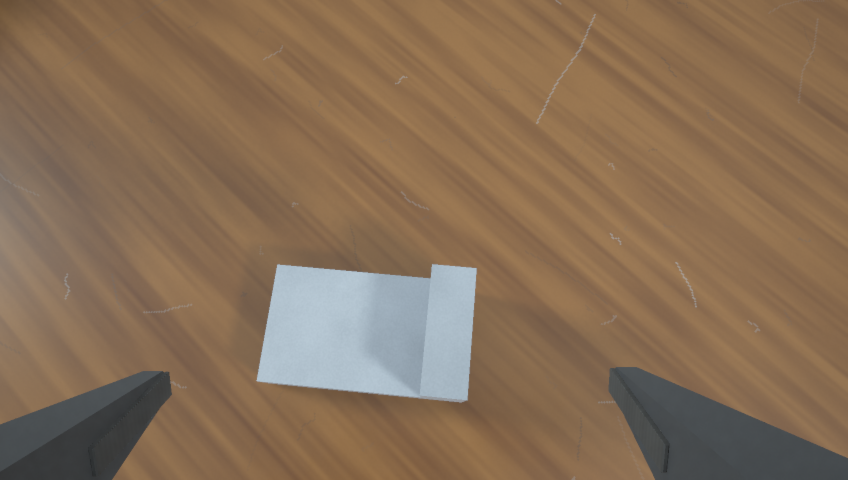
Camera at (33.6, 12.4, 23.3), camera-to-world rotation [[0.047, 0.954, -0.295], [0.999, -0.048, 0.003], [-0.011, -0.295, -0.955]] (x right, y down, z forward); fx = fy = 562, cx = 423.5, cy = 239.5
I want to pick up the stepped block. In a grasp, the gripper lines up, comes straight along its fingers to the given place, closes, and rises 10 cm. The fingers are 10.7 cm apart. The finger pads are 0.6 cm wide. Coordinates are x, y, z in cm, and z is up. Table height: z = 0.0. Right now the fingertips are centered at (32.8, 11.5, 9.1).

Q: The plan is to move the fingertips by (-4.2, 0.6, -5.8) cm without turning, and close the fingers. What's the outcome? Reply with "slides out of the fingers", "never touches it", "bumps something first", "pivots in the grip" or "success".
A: success

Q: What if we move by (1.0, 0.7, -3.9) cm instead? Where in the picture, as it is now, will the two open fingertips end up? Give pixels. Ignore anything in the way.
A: (248, 423) and (597, 420)

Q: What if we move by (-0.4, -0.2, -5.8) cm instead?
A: (238, 380) and (549, 377)
